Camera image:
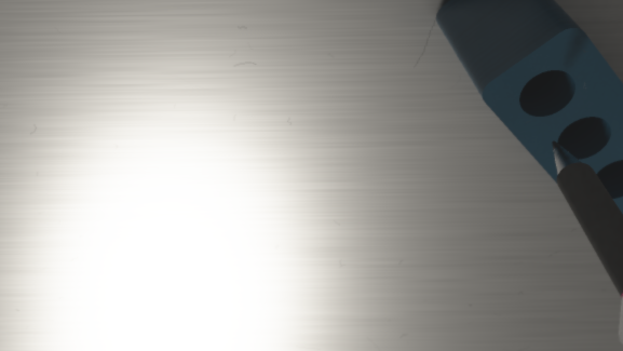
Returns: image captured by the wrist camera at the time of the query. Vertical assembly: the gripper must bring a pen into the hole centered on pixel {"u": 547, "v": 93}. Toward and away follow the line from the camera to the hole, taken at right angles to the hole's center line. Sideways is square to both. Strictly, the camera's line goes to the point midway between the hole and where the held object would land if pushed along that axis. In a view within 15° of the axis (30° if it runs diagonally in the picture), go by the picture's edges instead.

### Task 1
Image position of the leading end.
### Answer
(553, 142)
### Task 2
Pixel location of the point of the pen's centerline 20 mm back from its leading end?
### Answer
(579, 185)
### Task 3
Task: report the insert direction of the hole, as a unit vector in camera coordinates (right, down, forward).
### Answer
[0.00, -0.61, 0.80]
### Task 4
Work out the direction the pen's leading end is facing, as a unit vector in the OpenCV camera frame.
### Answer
[0.11, -0.53, 0.84]
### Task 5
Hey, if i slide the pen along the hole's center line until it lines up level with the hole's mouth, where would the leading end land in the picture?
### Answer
(537, 118)
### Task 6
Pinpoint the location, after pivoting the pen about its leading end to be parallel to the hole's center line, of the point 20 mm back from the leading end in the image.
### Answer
(587, 191)
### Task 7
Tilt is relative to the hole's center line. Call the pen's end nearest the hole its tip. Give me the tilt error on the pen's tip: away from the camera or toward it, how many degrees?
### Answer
Away from the camera, 7.7°
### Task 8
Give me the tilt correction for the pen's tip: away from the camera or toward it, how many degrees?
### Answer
Toward the camera, 7.7°
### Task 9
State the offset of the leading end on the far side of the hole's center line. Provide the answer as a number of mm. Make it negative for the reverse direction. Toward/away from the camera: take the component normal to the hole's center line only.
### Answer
5.1
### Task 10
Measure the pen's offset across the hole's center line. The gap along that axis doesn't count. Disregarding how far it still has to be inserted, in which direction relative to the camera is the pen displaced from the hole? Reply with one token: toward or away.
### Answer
away
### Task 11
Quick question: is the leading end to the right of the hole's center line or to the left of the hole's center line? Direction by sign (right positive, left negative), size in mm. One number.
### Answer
-5.3
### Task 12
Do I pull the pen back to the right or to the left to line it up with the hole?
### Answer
right
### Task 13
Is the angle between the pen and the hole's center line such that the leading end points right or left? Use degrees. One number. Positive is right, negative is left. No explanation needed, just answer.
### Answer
1.4
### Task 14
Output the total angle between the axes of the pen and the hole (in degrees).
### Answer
7.8
